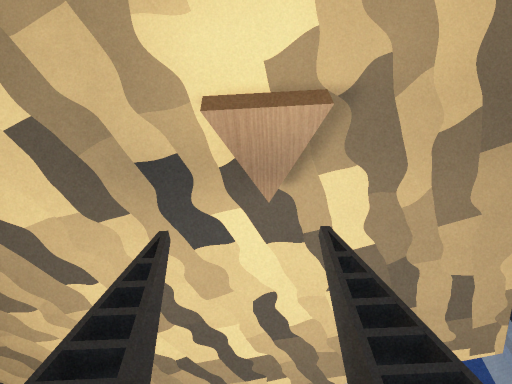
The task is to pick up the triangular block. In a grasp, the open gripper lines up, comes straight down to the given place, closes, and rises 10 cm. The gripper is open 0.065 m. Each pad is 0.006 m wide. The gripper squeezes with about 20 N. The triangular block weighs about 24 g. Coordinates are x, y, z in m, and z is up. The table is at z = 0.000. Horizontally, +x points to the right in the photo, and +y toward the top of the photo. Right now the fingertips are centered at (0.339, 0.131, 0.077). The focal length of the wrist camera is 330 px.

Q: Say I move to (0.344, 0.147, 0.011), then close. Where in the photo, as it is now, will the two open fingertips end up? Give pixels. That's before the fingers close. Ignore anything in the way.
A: (190, 125) and (308, 123)

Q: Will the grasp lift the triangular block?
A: No.

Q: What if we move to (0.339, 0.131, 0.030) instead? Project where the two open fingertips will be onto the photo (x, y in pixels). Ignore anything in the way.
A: (182, 170) and (303, 167)

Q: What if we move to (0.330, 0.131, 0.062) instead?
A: (154, 211) and (294, 207)

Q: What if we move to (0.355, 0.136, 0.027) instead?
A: (211, 159) and (331, 156)

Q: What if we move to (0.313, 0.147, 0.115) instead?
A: (55, 297) and (265, 289)
